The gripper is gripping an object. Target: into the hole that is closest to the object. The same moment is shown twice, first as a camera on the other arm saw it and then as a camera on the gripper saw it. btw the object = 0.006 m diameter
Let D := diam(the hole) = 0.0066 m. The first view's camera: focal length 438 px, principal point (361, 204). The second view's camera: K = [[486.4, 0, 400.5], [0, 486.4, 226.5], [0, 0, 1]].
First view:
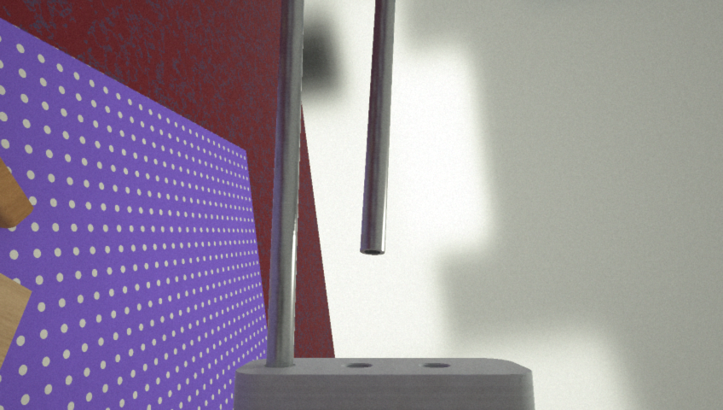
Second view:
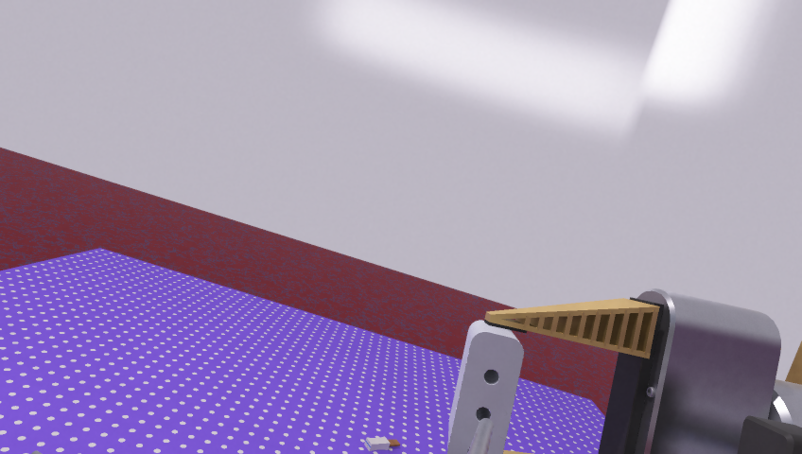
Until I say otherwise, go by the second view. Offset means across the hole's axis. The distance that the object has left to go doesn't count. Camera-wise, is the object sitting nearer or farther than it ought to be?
nearer
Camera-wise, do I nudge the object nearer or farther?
farther
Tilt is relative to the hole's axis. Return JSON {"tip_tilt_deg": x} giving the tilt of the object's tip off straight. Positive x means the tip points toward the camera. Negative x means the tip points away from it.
{"tip_tilt_deg": -6}
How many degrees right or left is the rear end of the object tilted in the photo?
7° left.
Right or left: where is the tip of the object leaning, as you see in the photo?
right
